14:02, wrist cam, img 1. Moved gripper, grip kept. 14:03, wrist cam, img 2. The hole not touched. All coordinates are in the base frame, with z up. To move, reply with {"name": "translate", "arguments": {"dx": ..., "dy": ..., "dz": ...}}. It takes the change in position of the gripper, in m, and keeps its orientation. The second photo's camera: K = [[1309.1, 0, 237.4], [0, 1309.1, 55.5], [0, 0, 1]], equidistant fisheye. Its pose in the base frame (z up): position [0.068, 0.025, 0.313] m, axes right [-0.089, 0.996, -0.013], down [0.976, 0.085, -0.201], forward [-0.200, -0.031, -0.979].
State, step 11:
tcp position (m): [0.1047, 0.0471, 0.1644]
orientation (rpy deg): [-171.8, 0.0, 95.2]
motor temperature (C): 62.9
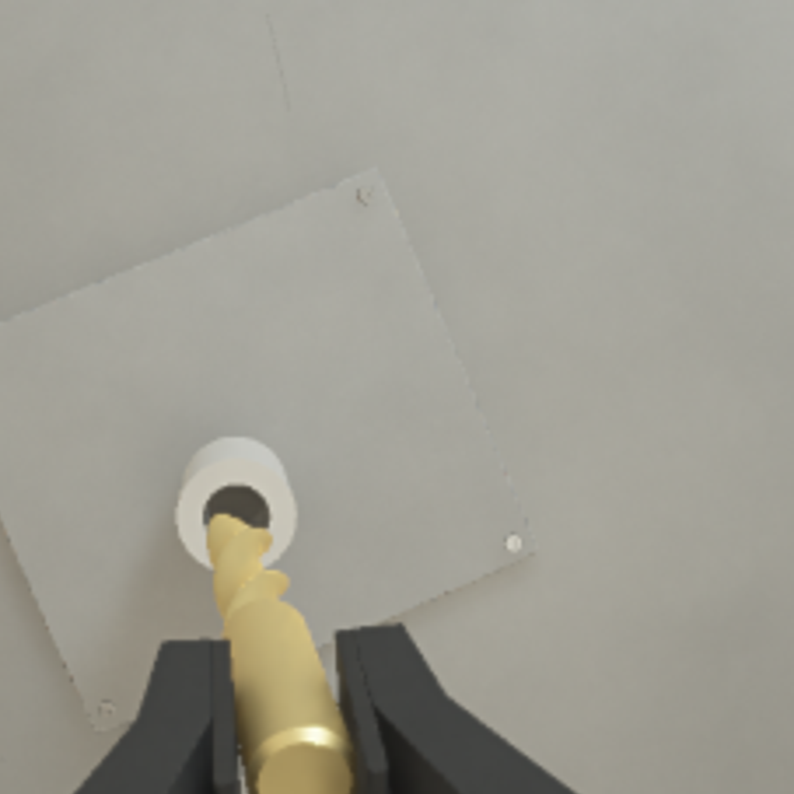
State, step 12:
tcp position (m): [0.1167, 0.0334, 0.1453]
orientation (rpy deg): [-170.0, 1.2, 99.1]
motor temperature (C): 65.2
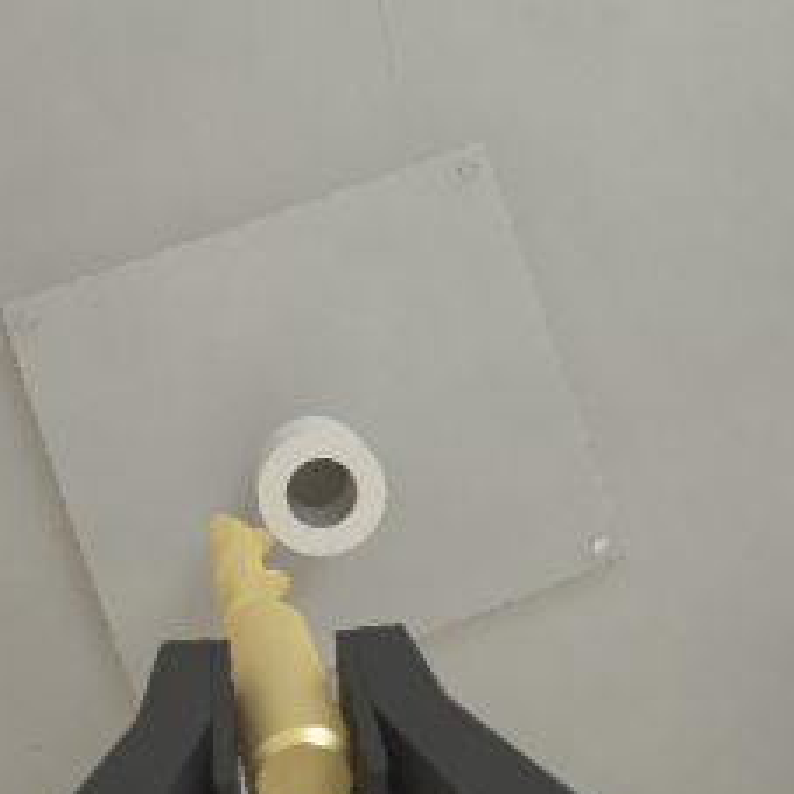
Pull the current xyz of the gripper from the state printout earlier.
[0.1167, 0.0334, 0.1453]
